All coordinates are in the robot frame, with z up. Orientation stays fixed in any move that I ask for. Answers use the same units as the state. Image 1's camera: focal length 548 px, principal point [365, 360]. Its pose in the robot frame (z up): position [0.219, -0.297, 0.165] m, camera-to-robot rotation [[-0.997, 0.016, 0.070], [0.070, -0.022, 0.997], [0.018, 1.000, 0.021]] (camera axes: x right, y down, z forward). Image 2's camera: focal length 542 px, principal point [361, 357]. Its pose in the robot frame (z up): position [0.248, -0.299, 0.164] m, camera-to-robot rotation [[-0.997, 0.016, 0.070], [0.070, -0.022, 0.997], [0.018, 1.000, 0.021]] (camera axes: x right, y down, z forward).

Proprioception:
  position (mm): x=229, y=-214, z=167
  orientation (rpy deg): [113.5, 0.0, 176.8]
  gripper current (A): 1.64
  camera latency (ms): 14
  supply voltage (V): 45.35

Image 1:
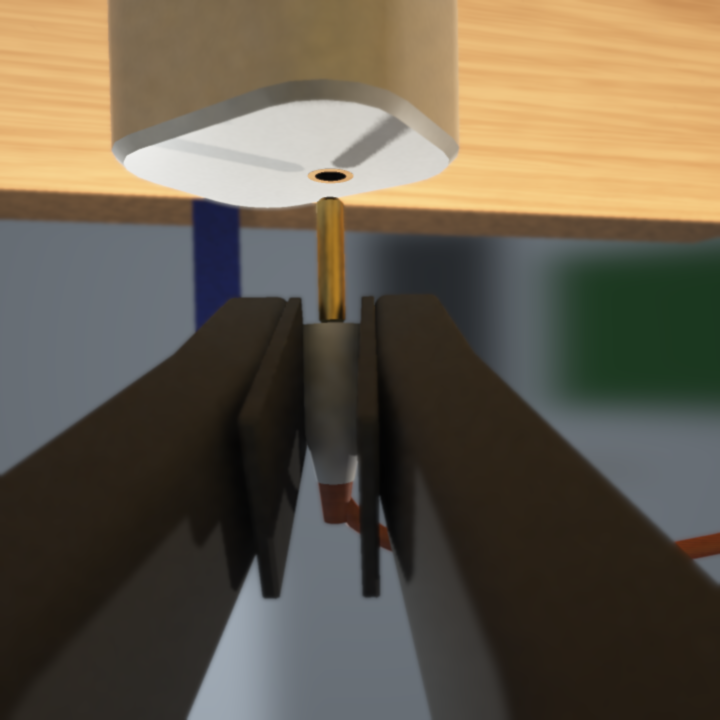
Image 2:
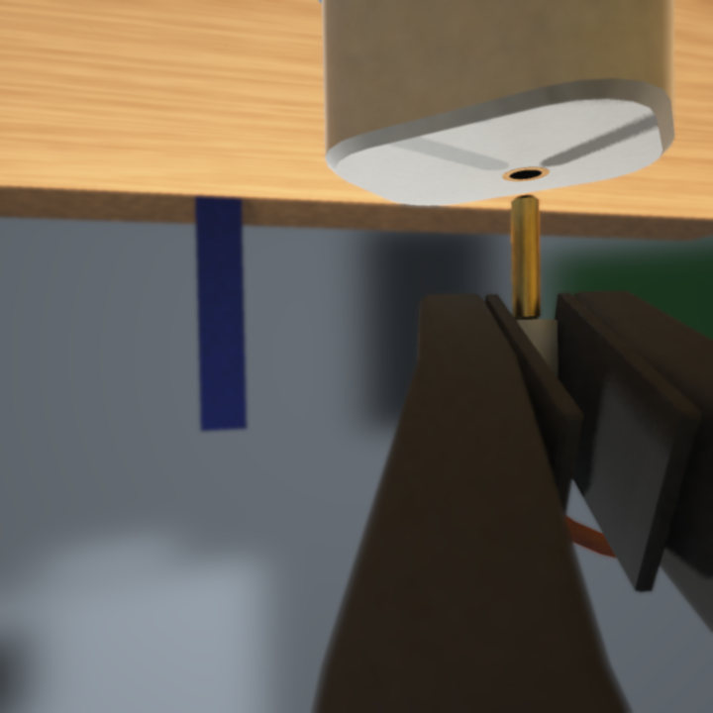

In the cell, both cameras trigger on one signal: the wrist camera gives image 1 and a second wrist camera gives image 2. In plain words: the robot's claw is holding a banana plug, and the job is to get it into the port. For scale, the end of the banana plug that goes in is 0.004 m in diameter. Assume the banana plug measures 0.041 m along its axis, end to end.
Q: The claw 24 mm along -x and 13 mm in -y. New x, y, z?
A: x=205, y=-227, z=167
